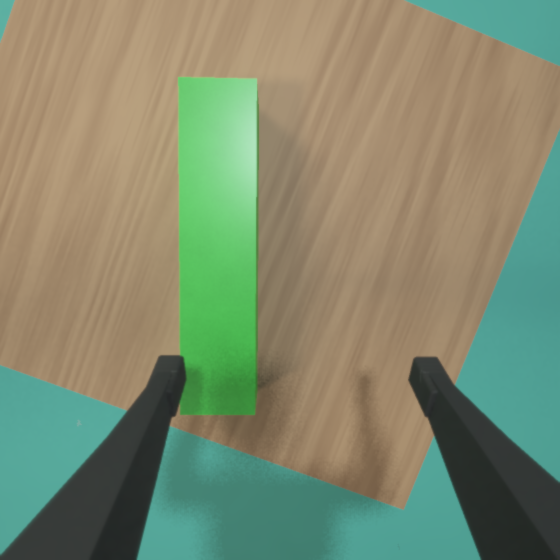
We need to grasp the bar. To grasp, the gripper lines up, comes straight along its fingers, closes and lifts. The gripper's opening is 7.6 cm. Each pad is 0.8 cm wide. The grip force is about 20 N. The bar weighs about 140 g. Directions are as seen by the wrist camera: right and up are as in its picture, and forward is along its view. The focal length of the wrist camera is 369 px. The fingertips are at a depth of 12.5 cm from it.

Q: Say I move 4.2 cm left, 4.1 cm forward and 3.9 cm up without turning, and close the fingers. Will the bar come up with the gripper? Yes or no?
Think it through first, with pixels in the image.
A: Open fingertips: (115, 258) and (285, 260)
Their height above the table: 2.9 cm
Way in: clear.
The fingers overlap it by 0.5 cm from their tips.
Width at the pads: 3.3 cm
Once gripped, the pads press on it head-on.
Weight: about 140 g
Center of mass: (222, 251)
The pads can hold that.
Answer: Yes
